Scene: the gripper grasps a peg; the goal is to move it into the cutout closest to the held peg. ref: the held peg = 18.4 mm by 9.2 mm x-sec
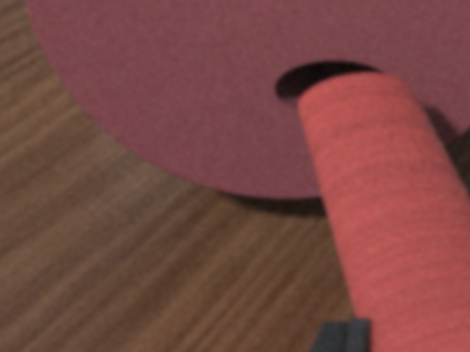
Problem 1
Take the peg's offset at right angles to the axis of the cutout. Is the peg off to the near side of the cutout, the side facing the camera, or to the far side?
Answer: near
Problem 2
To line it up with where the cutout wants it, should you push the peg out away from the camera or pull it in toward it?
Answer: Push out
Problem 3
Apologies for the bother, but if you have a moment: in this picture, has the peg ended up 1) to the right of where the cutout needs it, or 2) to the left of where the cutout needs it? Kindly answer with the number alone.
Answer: 1
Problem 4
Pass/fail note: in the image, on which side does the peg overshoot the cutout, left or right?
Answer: Right
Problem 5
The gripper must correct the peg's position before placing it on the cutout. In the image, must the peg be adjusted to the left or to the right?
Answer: To the left
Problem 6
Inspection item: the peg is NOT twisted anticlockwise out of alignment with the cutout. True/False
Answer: False
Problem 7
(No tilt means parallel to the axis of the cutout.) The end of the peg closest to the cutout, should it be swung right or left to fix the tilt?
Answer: It should be swung right.
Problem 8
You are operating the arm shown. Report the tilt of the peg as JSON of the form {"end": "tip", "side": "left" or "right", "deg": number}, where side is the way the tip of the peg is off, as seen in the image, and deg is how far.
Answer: {"end": "tip", "side": "left", "deg": 9}
